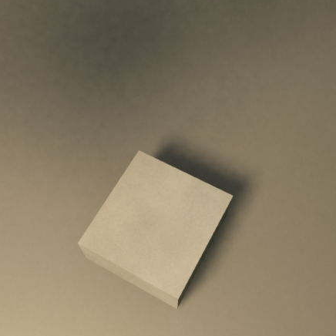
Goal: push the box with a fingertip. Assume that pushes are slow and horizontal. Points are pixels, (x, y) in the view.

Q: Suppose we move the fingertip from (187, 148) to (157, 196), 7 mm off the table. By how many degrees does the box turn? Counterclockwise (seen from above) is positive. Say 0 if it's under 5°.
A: 23
